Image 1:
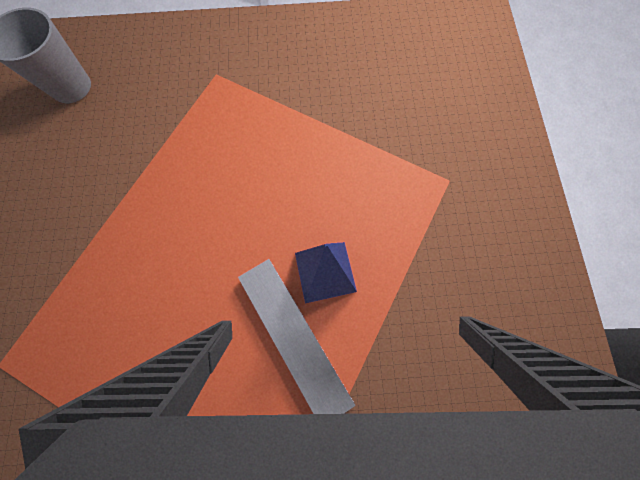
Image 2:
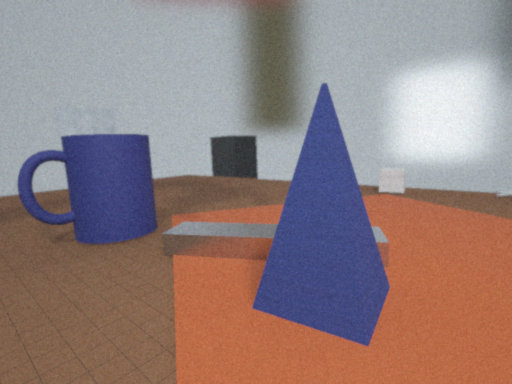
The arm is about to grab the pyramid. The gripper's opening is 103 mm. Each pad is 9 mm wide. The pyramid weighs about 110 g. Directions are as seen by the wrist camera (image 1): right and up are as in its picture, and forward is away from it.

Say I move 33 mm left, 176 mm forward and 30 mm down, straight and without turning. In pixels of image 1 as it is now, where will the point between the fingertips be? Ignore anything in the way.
(298, 312)

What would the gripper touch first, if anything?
Nothing

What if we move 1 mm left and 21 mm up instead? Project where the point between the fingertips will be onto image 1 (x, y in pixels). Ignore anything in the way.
(344, 282)

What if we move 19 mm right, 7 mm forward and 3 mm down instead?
(383, 330)
